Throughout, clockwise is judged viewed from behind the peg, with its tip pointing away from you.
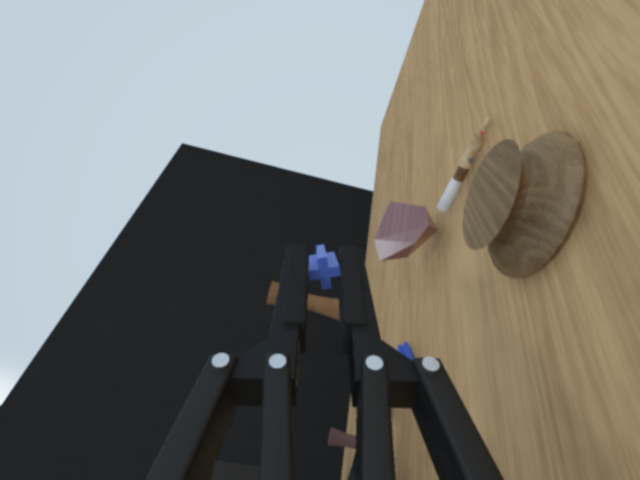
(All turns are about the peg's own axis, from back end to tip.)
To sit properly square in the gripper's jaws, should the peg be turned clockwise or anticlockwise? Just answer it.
Clockwise
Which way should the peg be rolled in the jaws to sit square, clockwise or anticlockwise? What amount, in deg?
10.1° clockwise
